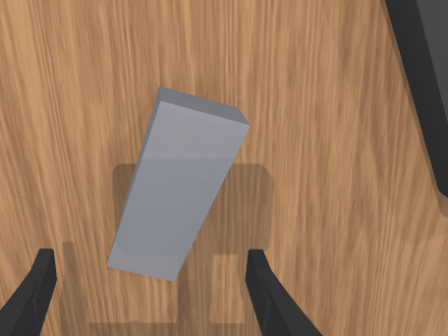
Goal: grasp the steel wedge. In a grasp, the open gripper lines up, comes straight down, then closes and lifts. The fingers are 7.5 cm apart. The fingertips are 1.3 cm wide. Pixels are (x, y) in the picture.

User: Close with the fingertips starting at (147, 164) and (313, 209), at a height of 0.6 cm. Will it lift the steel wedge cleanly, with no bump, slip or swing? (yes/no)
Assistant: no
